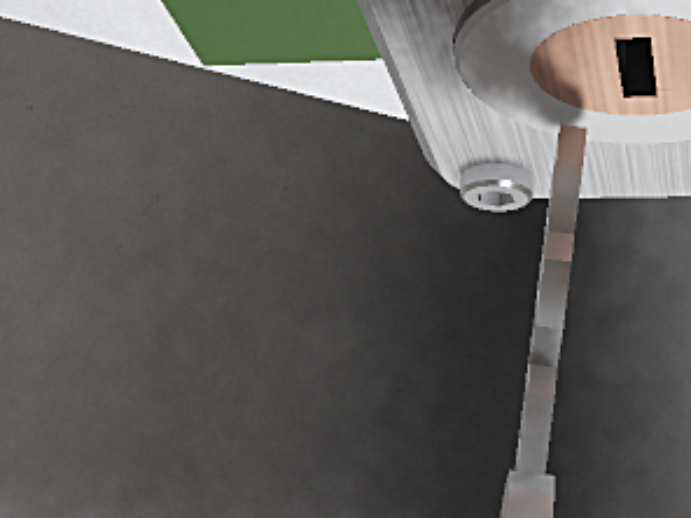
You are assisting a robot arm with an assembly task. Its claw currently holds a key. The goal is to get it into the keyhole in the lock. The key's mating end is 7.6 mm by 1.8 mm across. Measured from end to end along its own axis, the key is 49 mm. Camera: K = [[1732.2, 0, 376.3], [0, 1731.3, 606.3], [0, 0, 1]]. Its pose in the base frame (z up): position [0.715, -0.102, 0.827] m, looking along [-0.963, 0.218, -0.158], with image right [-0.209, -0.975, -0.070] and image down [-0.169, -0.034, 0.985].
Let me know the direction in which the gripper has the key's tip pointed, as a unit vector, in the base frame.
[0.10, -0.08, -0.99]
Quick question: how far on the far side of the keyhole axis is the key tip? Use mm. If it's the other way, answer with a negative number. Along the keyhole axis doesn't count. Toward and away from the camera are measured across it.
7
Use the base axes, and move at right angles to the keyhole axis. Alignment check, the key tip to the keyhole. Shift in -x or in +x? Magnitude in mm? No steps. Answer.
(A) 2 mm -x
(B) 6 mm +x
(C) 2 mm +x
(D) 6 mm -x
B
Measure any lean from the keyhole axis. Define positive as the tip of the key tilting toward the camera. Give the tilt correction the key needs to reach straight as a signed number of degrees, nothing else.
-6.3
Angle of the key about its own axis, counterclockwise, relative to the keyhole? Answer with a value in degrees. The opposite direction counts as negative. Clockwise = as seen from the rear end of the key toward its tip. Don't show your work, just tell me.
-10.4
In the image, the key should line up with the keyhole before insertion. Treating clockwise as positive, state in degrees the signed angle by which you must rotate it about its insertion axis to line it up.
-10.4°
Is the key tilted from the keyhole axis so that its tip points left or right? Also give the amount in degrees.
right, 4.1°
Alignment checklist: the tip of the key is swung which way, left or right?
right
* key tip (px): (572, 131)
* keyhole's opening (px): (636, 67)
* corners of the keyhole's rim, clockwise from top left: (613, 37), (650, 36), (657, 95), (623, 96)
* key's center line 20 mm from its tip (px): (535, 422)
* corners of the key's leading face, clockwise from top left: (560, 124), (587, 127), (584, 138), (558, 135)
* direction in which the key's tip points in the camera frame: [0.13, -0.99, 0.04]
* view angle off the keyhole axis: 63.3°
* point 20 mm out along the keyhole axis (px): (621, 369)
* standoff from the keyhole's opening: 1 mm
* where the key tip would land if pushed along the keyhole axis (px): (573, 113)
